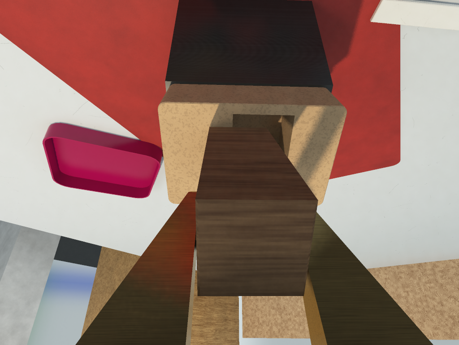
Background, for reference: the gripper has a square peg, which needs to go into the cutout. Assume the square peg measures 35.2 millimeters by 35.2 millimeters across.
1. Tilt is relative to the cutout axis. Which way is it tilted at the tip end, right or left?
left

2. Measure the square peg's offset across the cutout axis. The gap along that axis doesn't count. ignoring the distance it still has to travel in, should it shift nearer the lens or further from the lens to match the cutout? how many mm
nearer the lens, 3.8 mm

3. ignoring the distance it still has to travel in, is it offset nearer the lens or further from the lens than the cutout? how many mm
further from the lens, 3.8 mm

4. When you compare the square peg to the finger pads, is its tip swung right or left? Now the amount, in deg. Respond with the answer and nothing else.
0 degrees

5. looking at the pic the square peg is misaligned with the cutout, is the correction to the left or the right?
to the right

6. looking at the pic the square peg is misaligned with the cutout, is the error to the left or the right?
to the left

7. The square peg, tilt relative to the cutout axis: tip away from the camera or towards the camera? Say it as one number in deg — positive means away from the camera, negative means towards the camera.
12

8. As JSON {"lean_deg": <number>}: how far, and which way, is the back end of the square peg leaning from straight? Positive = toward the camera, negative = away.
{"lean_deg": 12}

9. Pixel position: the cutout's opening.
(261, 142)

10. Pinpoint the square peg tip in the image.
(237, 154)

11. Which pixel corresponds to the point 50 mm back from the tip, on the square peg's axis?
(242, 185)

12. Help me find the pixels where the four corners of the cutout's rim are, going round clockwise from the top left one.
(232, 114), (294, 115), (286, 167), (231, 166)

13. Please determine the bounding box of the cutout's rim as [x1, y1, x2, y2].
[231, 114, 294, 167]

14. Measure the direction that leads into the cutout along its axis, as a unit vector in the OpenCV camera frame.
[-0.01, -0.55, 0.83]

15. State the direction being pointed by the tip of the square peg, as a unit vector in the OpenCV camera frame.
[-0.03, -0.36, 0.93]

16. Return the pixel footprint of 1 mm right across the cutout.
1.6

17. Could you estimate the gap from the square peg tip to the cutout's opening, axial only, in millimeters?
4.1 mm

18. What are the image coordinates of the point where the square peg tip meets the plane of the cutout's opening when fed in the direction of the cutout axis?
(236, 151)

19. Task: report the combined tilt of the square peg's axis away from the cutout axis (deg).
13 degrees
